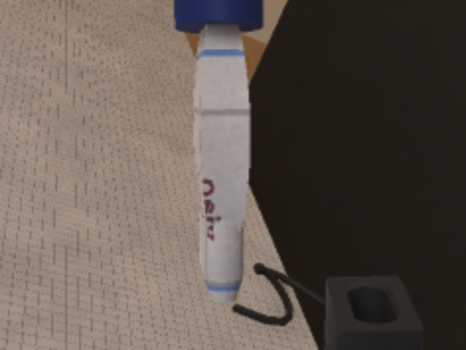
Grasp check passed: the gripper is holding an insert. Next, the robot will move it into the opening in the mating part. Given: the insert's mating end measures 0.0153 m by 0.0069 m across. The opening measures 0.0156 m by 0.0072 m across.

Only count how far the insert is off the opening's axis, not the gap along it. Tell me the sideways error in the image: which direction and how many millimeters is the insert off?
Left, 26.3 mm

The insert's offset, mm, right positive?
-26.3 mm

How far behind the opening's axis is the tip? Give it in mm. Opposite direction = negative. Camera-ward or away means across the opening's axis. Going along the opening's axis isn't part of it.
1.2

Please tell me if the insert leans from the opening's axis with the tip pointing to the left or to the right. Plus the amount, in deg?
Left, 1.0°

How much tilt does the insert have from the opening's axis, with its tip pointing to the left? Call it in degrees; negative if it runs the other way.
1.0

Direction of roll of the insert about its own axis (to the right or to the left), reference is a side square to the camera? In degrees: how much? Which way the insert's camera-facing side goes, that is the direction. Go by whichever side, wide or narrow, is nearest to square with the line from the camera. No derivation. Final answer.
Right, 5.5°

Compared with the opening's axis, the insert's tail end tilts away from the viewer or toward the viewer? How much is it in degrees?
Away, 8.1°

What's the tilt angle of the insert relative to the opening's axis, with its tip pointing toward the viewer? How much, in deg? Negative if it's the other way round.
8.1
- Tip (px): [221, 293]
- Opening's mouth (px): [371, 301]
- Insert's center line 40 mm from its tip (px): [218, 57]
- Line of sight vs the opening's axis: 65.0°
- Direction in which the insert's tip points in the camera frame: [0.00, 0.96, 0.26]

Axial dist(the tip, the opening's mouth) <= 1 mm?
Yes
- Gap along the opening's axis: 0.9 mm
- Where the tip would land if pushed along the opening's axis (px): [221, 298]
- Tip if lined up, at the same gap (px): [371, 296]
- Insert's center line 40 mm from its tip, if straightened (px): [210, 58]
